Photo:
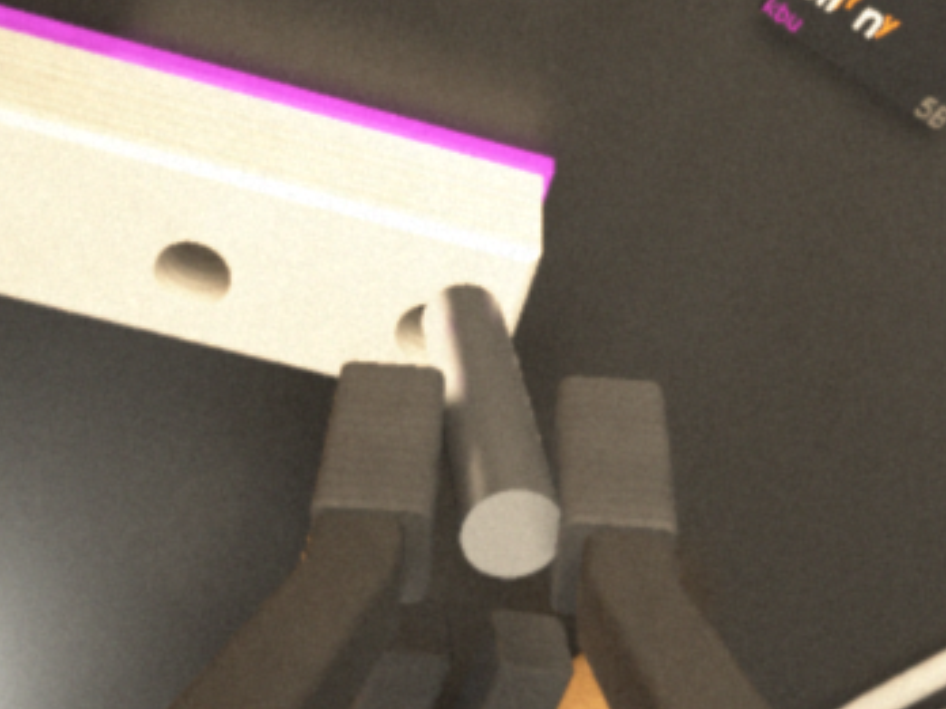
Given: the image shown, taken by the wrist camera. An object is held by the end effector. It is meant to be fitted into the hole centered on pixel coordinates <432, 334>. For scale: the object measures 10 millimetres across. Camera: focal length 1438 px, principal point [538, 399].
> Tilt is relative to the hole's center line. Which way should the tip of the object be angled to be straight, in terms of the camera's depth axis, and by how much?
Toward the camera, 7.9°
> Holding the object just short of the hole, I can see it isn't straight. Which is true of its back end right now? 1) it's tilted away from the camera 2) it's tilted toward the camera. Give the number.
2
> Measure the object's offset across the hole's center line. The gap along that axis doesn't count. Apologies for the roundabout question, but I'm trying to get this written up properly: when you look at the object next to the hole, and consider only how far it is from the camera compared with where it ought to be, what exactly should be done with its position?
Move it farther from the camera
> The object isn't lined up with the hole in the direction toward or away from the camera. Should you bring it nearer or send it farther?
Farther
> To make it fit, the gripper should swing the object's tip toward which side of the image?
Right
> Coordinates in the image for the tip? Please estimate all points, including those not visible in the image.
[463, 320]
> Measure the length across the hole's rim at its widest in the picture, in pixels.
75 px
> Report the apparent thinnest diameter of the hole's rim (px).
62 px
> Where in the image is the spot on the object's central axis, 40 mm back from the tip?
[504, 497]
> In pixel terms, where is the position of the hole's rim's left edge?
[394, 330]
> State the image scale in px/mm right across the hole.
7.3
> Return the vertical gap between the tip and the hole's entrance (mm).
15.4 mm
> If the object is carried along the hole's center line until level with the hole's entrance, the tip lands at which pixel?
[469, 255]
